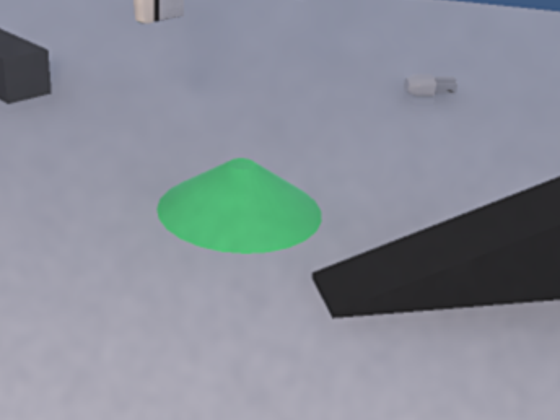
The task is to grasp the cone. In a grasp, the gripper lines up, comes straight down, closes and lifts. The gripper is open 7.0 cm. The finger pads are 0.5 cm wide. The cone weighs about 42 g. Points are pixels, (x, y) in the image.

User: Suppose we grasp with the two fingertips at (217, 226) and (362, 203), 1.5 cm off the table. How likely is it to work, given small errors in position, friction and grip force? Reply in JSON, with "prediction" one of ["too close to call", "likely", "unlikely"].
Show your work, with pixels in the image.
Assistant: Way in: clear.
Between the pads: nothing. They close 1.0 cm short of it.
Answer: {"prediction": "unlikely"}
